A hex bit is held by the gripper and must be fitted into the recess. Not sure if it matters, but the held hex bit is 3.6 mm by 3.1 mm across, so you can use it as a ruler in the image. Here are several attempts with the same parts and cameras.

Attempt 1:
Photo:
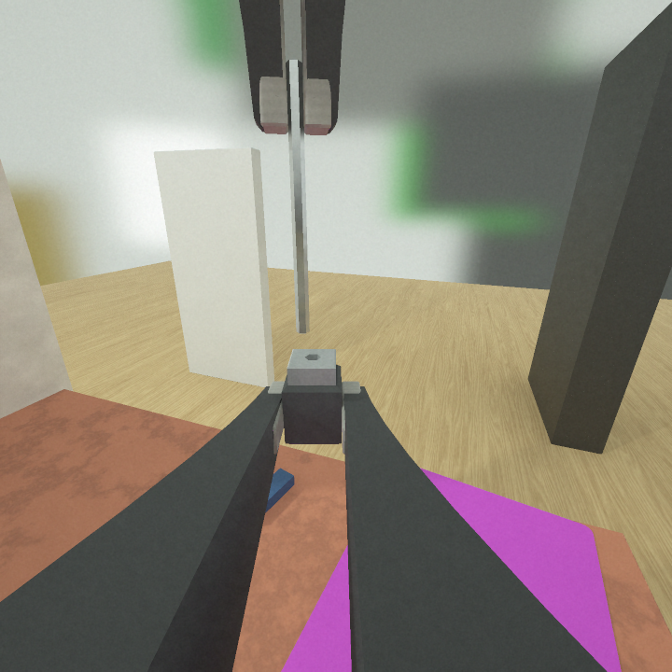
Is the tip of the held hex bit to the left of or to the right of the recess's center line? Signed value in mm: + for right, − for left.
-2
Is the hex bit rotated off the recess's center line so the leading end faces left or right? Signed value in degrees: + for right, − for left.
0
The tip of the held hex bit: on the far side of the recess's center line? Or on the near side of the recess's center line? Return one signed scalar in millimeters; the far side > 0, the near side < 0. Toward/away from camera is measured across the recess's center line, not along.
2
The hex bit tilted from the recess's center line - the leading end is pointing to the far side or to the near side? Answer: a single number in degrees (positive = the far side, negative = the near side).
-4
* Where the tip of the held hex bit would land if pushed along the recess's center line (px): (303, 353)

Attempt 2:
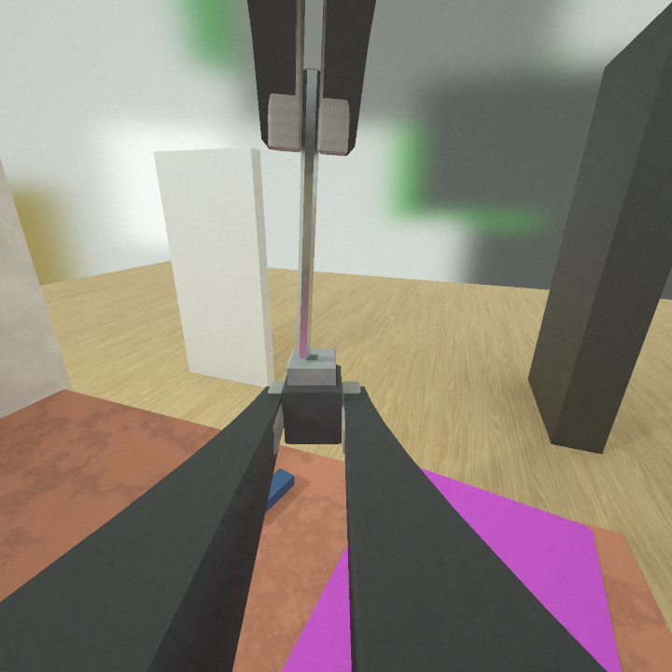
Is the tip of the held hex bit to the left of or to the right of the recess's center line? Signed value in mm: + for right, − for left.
-3
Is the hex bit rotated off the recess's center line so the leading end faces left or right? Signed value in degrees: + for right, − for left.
-4
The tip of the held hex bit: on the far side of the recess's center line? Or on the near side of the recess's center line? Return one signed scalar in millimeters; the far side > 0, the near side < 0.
-2
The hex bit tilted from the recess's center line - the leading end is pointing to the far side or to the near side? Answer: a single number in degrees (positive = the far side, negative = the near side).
5
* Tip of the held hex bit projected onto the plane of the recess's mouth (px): (303, 360)

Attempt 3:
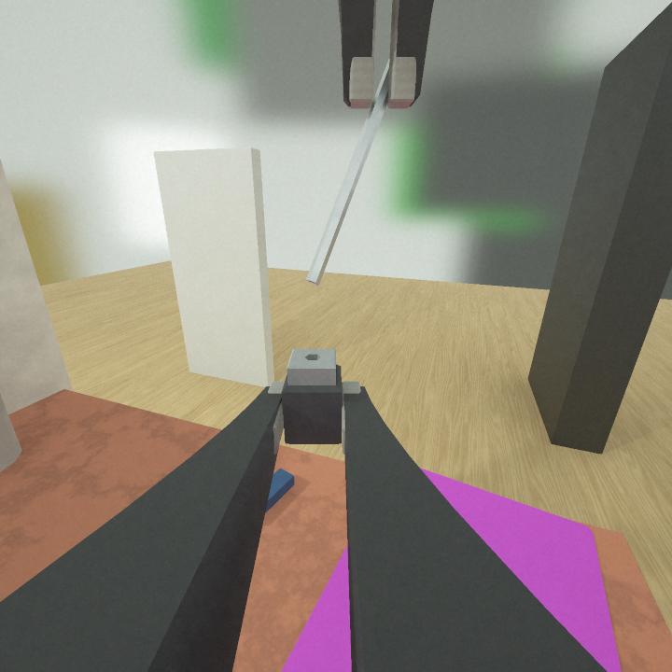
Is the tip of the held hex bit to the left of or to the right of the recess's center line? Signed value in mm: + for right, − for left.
0
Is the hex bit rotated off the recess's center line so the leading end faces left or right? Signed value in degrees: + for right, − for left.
-22
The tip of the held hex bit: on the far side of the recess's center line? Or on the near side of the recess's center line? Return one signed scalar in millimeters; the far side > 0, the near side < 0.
1
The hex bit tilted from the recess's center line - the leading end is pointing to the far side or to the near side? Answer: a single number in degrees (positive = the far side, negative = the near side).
-21
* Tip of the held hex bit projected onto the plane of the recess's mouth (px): (314, 355)

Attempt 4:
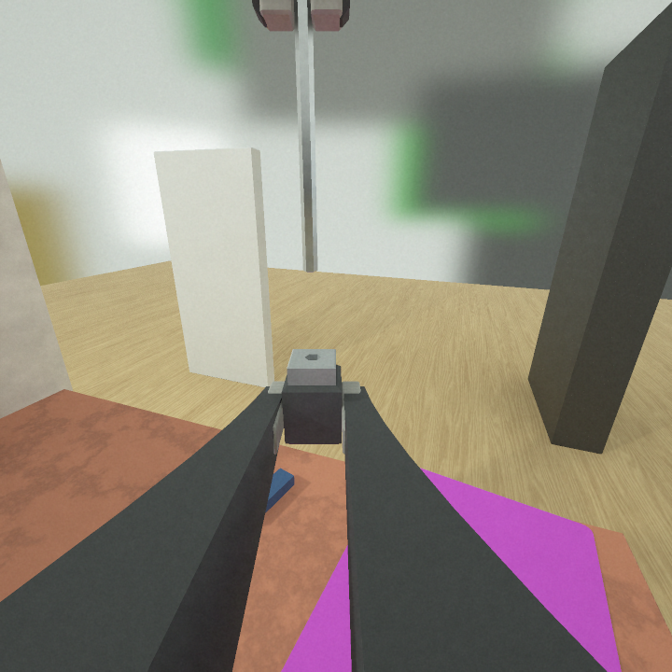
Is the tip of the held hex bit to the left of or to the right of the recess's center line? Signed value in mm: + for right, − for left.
0
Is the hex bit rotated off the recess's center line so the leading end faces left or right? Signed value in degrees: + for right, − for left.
0
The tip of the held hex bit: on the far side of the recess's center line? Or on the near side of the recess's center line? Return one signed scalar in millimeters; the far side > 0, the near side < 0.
0
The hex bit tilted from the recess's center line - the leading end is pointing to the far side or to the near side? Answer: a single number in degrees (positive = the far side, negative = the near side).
0
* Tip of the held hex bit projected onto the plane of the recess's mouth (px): (312, 357)

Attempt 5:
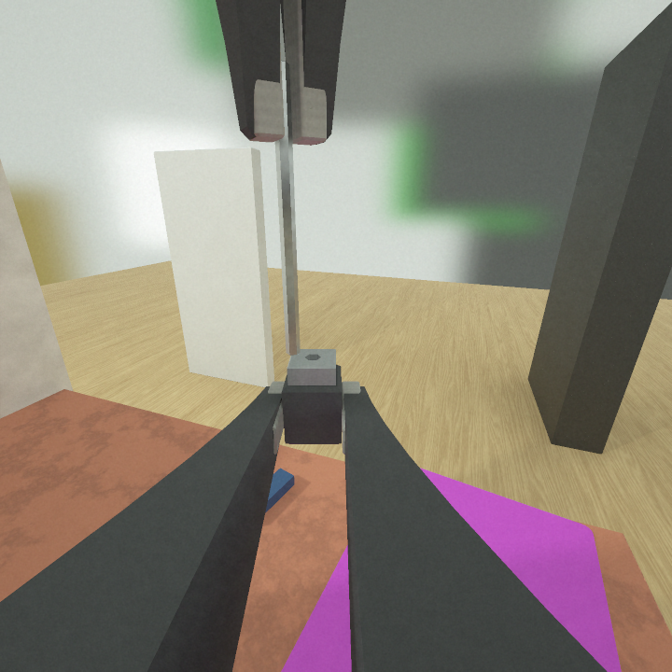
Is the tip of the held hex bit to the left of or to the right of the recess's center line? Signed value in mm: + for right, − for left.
-5
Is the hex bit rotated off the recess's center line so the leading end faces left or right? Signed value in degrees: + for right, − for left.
0
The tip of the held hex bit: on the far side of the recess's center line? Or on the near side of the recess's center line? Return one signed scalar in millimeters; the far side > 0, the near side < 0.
-4
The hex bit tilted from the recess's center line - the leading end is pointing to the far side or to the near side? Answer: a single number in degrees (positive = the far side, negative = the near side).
-1
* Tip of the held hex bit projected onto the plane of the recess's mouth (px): (293, 364)

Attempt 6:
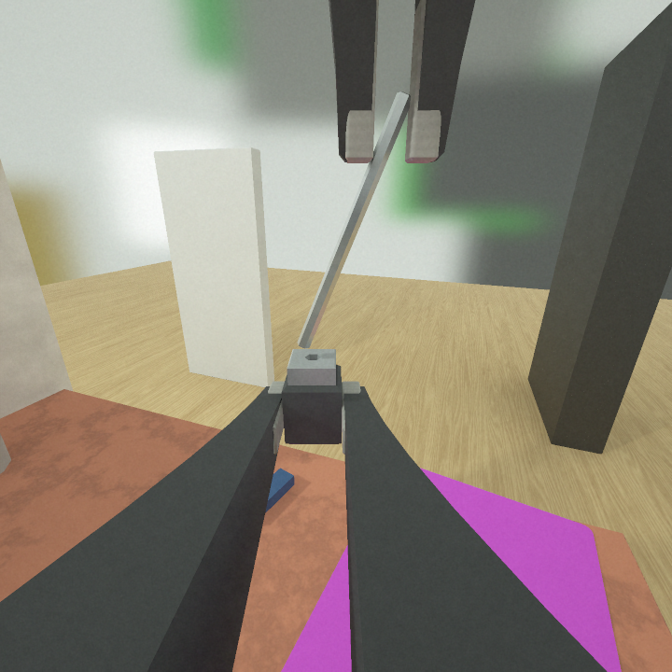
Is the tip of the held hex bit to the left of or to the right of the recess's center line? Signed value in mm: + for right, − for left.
-3
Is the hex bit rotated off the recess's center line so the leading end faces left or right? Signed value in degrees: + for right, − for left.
-22
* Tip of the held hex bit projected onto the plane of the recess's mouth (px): (303, 357)

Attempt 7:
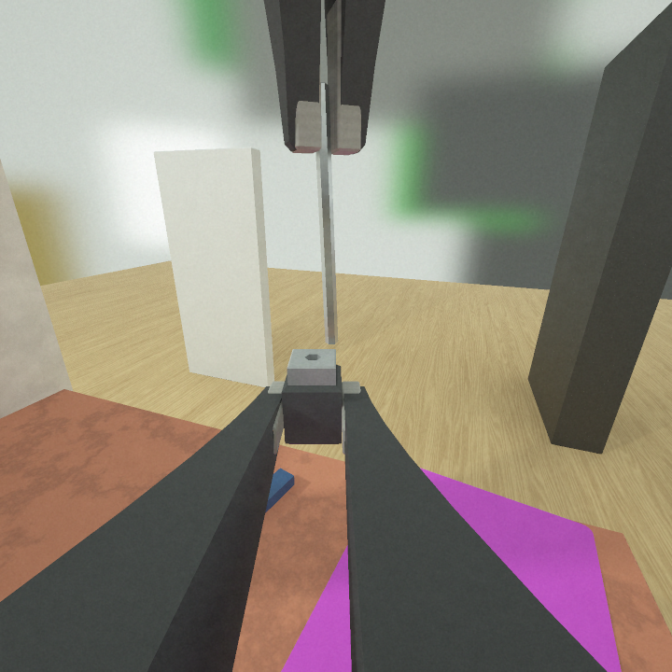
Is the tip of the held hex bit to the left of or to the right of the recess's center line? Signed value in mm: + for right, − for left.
5
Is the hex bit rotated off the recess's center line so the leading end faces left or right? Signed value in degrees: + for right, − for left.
2
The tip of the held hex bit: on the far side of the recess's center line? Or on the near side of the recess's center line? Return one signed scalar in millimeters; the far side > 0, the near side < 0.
5
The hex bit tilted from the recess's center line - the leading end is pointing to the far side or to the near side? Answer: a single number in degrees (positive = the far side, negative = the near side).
-1
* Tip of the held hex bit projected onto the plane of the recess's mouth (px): (331, 350)

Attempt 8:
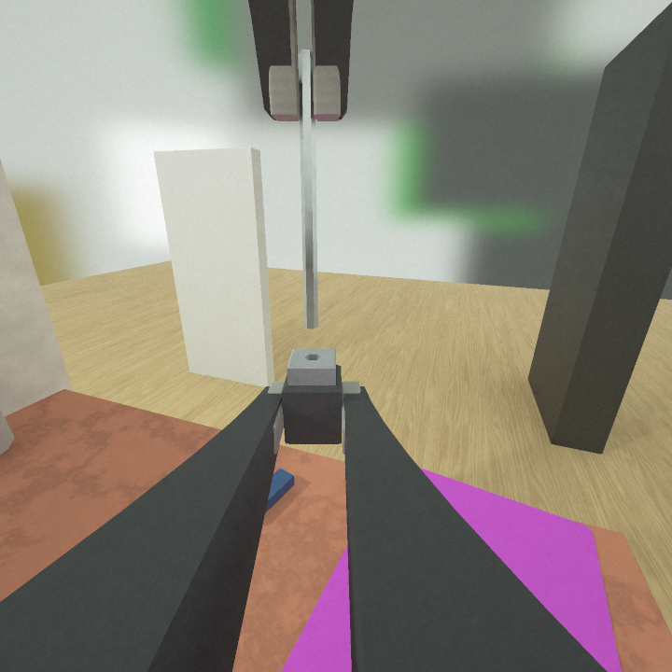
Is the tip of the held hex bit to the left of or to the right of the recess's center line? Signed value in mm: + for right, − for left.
0
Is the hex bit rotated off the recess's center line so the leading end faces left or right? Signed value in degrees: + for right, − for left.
-1
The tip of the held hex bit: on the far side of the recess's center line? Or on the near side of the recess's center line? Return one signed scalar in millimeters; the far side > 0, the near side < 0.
-2
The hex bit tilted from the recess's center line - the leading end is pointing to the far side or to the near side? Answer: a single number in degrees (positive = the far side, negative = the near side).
-9
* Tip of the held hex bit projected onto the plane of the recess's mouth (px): (312, 359)
